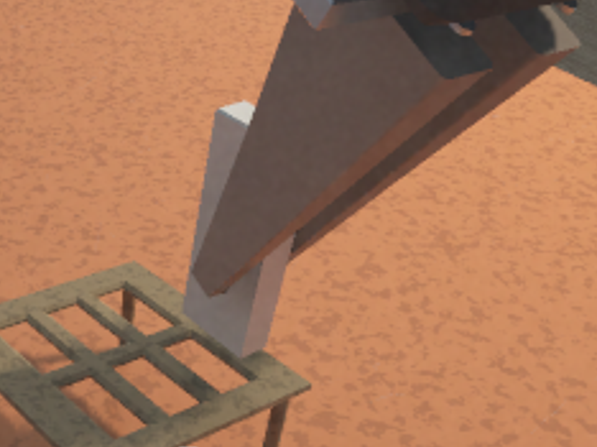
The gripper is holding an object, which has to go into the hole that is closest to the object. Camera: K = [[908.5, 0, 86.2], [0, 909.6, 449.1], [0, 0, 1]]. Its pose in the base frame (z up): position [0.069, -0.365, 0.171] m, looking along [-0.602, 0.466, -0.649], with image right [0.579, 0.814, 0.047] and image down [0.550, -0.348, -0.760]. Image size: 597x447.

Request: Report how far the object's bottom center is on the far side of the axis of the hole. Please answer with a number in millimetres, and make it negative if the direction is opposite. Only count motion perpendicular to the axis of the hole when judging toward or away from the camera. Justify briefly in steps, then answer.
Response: Bottom at (222, 331), hole at (206, 360)
Gap along the axis ≈ 9.3 mm
Pushed straight in, it lands at (218, 356)
Its miss has a component of 5.8 px away from the camera
Scale that way ≈ 1.82 px/mm
Offset = 5.8 / 1.82 = 3.2 mm
Answer: 3.2
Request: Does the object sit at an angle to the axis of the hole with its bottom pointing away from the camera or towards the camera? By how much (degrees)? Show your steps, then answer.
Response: If it were straight, the object would be seen about 58° from end-on
It's seen about 53° from end-on
Its rear end leans 58 - 53 = 5° towards the camera, so its bottom points away from the camera
Answer: Away, 5 degrees
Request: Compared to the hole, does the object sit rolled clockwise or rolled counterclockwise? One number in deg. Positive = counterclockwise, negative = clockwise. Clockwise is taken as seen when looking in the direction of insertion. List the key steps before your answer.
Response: Across its bottom, its midline runs from (195, 309) to (251, 353)
Matched to the hole, that would run from (196, 309) to (250, 353)
So it's rolled about 1° counterclockwise
Answer: 1
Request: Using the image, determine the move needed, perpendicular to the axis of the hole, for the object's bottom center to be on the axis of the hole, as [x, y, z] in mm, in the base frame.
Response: [-0.2, -4.6, 0.0]
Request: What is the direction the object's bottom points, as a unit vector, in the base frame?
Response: [-0.08, 0.04, -1.00]
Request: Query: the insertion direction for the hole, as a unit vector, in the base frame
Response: [0.00, 0.00, -1.00]
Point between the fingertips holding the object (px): (231, 275)
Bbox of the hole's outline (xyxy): [162, 333, 253, 390]
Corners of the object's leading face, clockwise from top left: (184, 314), (206, 305), (262, 348), (240, 358)
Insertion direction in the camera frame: [-0.05, 0.76, 0.65]
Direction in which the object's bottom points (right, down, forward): [-0.06, 0.70, 0.71]
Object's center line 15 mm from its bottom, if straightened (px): (230, 287)
